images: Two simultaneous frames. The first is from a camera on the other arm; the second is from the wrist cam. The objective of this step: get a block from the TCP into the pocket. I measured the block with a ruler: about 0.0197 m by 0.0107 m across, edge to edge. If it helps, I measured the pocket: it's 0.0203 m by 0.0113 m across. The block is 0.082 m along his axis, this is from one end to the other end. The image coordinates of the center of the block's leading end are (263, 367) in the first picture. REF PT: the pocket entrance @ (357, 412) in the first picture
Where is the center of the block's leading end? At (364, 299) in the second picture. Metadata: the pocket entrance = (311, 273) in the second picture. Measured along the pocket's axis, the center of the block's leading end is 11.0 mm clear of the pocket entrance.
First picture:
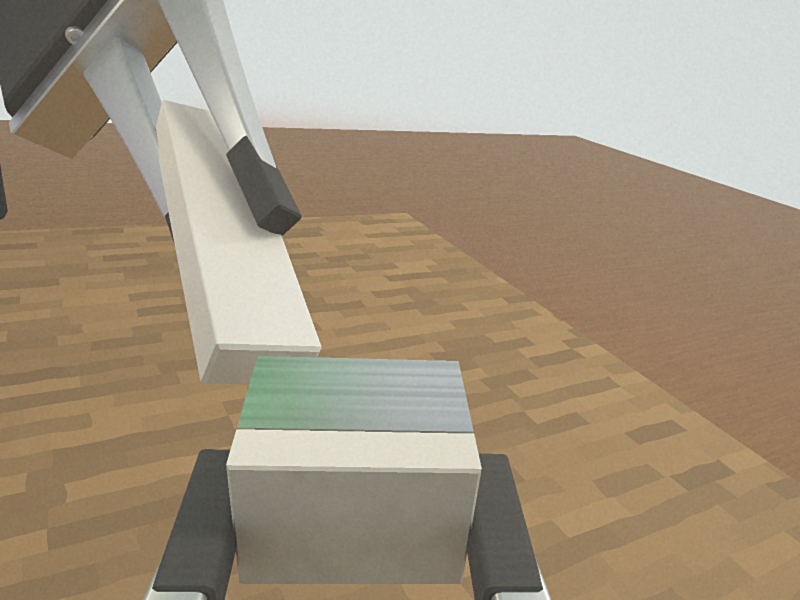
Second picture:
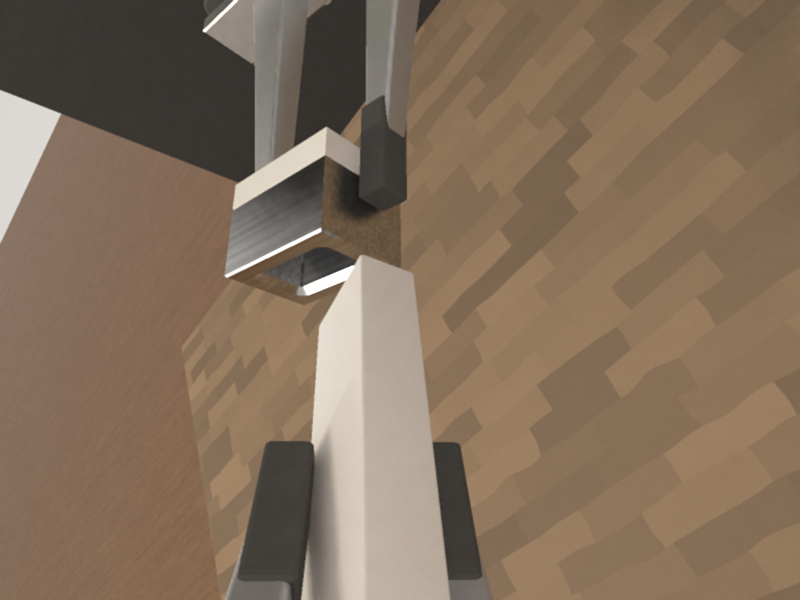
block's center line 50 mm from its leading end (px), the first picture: (217, 199)
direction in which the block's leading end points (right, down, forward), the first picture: [0.35, 0.71, -0.61]
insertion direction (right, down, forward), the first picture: [0.04, 0.49, -0.87]
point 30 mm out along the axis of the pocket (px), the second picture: (302, 412)
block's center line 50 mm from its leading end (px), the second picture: (368, 557)
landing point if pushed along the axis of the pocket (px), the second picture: (366, 247)
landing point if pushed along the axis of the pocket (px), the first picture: (253, 407)
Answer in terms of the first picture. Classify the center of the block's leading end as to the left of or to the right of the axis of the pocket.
left
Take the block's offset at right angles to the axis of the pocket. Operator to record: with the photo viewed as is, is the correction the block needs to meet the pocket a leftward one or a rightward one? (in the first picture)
Rightward
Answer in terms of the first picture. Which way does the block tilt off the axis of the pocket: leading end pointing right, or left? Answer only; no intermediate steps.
right
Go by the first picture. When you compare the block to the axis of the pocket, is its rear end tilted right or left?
left
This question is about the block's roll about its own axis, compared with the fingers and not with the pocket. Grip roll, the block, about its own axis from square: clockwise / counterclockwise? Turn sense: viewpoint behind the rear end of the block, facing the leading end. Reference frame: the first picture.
clockwise
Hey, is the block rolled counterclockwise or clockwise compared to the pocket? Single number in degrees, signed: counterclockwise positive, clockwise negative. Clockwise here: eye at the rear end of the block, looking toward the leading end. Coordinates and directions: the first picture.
20
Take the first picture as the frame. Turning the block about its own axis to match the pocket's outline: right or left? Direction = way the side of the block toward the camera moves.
left
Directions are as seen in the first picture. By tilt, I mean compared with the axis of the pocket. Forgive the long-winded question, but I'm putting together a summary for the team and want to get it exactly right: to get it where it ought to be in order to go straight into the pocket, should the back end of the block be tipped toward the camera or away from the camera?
Away
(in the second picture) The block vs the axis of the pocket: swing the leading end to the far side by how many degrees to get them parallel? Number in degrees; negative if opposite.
-26
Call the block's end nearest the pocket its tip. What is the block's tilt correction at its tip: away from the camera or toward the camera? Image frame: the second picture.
The tip needs 26° toward the camera.
